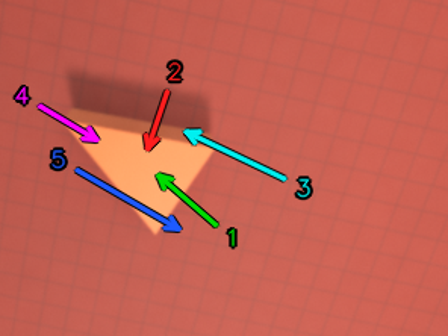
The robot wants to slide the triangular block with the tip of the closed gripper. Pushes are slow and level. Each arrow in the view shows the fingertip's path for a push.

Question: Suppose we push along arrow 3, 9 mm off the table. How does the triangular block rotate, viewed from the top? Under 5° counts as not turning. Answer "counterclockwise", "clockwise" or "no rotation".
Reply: counterclockwise

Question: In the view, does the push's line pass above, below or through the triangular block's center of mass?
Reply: Above it

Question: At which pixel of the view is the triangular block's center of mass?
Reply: [145, 160]

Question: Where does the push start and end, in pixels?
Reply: From [284, 178] to [186, 132]
